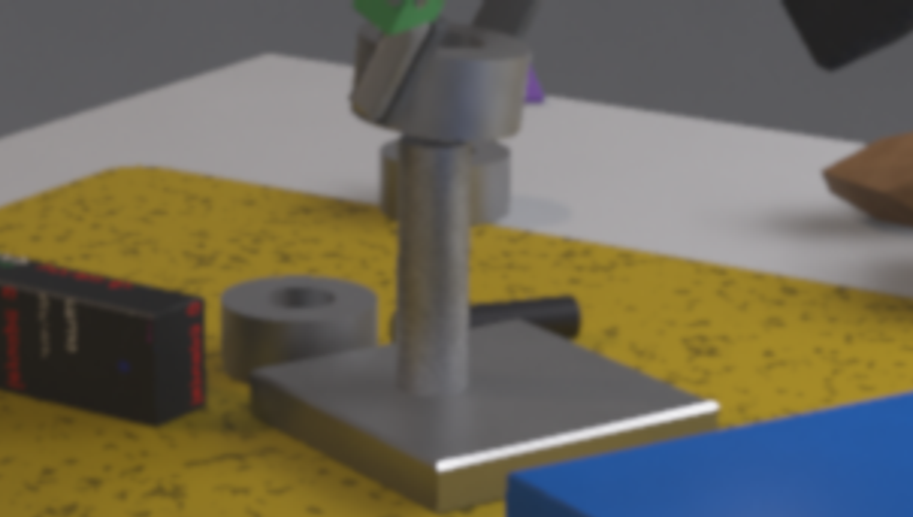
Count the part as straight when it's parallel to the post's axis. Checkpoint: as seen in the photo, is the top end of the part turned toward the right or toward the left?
right
